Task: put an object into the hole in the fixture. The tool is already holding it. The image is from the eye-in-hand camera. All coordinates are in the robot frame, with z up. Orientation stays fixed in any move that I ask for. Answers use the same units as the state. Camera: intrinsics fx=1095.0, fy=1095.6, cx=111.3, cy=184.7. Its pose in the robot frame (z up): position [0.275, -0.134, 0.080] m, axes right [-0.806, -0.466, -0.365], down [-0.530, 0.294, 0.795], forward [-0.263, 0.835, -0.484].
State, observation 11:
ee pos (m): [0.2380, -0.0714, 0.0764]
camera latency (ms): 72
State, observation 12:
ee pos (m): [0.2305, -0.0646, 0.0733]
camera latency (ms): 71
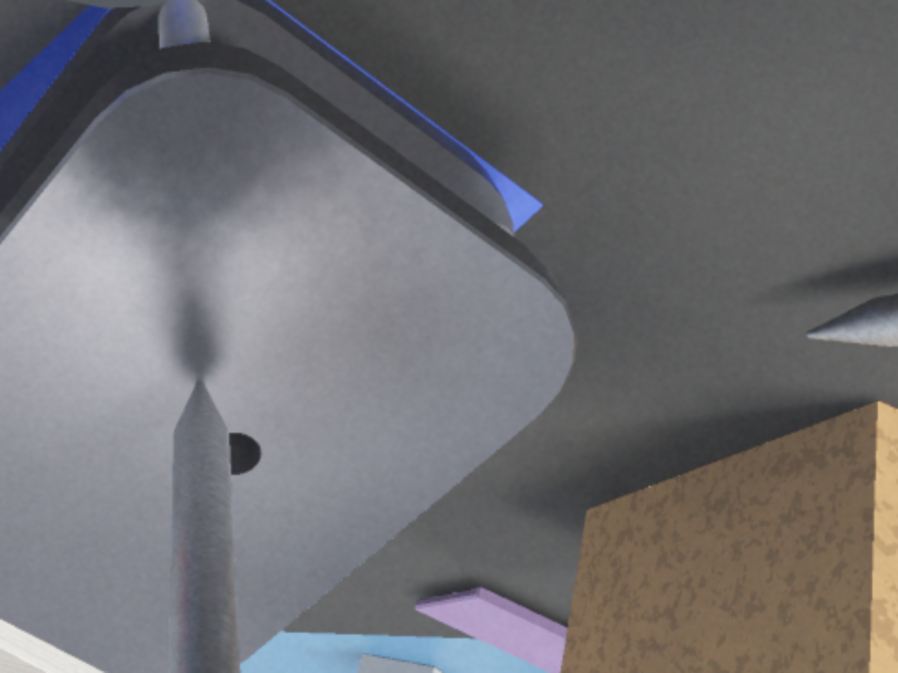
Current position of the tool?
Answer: [0.2305, -0.0646, 0.0733]

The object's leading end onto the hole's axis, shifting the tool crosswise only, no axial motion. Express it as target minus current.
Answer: [-0.0087, 0.0044, 0.0032]

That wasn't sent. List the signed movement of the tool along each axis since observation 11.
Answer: [-0.0075, 0.0068, -0.0031]
